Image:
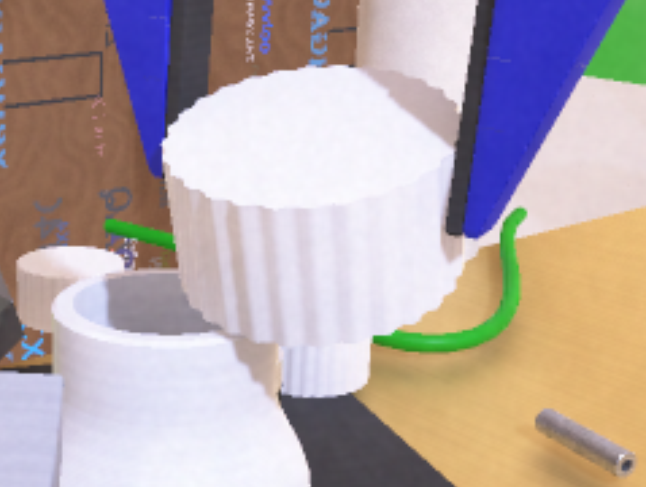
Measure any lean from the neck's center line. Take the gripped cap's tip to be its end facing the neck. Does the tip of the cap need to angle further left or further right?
Further left

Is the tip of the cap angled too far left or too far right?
Too far right

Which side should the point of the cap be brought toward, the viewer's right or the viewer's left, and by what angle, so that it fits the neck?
The viewer's left, 7°

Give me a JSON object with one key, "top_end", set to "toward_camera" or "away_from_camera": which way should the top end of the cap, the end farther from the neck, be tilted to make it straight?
{"top_end": "away_from_camera"}

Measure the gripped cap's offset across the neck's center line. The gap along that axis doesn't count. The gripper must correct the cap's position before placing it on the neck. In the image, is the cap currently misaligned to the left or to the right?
To the right

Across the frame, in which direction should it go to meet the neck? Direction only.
left
